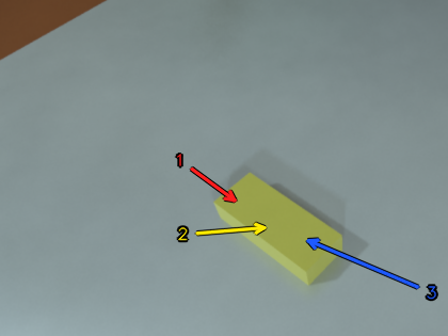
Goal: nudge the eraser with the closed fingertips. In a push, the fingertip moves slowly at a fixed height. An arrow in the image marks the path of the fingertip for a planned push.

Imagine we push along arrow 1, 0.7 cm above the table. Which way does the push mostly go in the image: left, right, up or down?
right

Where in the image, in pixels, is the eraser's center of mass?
(277, 225)

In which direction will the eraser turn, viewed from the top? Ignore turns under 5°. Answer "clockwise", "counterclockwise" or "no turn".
no turn
